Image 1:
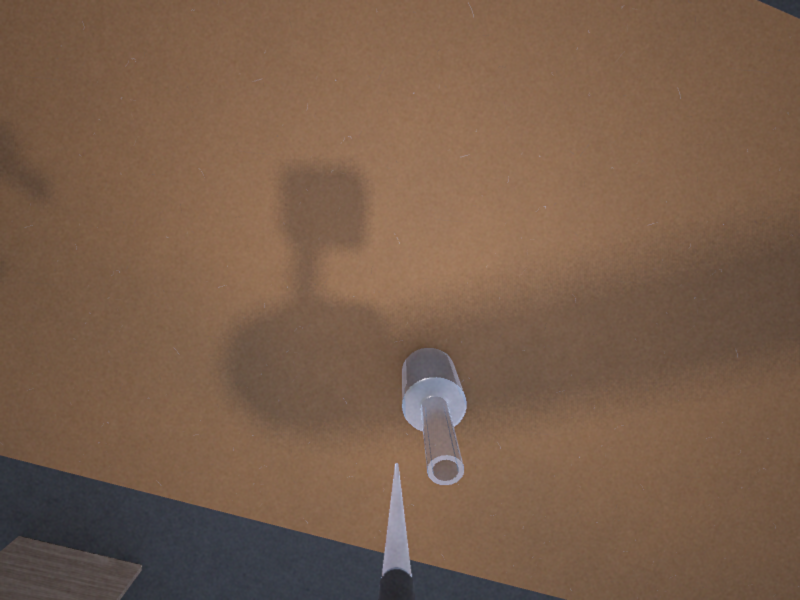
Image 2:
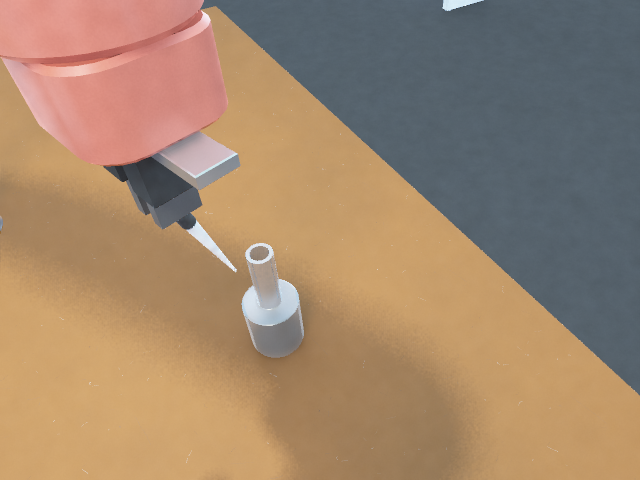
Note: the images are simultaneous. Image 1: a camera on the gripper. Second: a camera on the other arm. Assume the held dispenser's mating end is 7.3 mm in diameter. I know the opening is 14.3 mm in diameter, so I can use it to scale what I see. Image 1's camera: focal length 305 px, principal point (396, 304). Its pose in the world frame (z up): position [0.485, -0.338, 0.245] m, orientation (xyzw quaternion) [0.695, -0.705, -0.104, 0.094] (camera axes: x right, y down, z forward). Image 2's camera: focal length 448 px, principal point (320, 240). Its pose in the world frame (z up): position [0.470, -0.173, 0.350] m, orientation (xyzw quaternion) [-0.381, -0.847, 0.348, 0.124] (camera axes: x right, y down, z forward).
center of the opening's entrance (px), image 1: (445, 470)
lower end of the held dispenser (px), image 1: (396, 464)
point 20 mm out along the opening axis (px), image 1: (451, 503)
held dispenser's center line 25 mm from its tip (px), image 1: (396, 502)
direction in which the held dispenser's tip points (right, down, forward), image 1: [0.00, 0.02, 1.00]
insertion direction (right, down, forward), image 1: [0.01, -0.28, 0.96]
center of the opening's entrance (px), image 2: (259, 253)
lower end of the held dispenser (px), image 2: (235, 271)
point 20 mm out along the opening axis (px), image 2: (254, 234)
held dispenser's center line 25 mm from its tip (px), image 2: (216, 251)
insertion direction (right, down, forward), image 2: [0.06, 0.68, 0.73]
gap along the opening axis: 33 mm
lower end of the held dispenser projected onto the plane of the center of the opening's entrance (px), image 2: (245, 302)
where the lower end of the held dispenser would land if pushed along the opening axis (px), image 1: (397, 415)

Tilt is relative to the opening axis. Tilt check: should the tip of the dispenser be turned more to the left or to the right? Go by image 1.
right

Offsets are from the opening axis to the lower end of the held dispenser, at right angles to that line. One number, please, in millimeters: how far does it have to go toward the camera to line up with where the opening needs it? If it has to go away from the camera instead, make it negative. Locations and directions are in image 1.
-37 mm

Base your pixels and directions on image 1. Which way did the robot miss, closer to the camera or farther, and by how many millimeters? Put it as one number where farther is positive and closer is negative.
-37 mm

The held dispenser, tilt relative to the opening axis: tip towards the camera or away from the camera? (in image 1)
away

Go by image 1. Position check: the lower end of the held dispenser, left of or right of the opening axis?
left

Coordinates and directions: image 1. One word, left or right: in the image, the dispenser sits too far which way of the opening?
left

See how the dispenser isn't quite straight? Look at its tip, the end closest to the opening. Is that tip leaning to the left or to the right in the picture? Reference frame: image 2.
Right

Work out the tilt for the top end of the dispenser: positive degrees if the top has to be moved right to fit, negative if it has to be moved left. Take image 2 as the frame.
+15.5°
